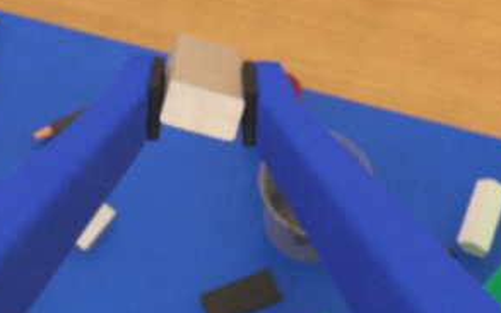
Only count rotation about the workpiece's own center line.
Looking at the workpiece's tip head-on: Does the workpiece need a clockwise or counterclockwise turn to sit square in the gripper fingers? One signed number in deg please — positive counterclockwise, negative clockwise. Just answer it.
-13
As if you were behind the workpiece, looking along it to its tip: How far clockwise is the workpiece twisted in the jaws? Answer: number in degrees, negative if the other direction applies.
13
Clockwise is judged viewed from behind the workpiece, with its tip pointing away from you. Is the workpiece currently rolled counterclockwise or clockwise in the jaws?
Clockwise
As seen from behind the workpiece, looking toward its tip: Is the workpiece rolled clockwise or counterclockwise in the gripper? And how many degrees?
Clockwise, 13°
